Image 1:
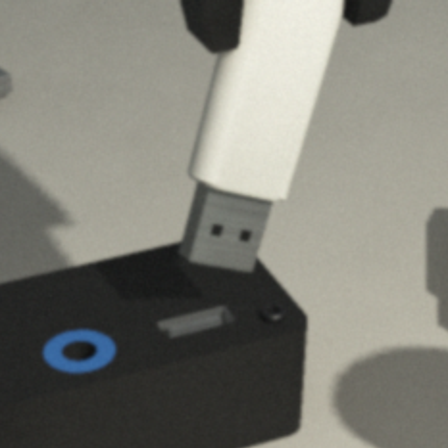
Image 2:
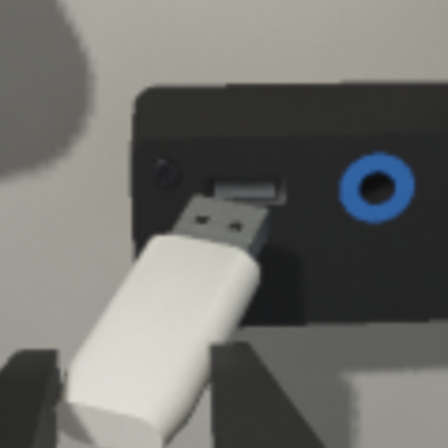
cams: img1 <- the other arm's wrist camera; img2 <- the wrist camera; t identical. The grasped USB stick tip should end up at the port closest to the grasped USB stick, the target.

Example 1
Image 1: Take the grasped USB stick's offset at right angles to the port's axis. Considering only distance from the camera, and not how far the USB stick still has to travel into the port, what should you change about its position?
Move it farther from the camera

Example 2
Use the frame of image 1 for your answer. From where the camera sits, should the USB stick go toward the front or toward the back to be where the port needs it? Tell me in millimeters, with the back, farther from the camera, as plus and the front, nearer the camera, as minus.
+1.0 mm

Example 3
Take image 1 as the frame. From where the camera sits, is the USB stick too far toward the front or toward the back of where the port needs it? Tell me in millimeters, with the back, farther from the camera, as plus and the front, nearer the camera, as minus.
-1.0 mm

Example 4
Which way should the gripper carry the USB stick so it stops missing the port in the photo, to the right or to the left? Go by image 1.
It should carry it to the left.

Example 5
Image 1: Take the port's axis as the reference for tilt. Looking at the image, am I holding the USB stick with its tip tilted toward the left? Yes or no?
Yes

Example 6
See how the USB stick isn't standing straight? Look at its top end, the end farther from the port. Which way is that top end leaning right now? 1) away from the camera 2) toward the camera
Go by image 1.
1
